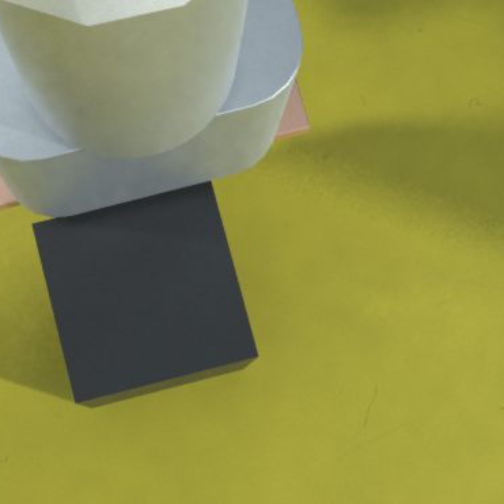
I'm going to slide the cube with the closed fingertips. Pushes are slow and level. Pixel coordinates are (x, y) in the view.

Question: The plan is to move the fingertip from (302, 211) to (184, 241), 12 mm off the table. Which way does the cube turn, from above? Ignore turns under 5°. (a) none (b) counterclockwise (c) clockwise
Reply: b
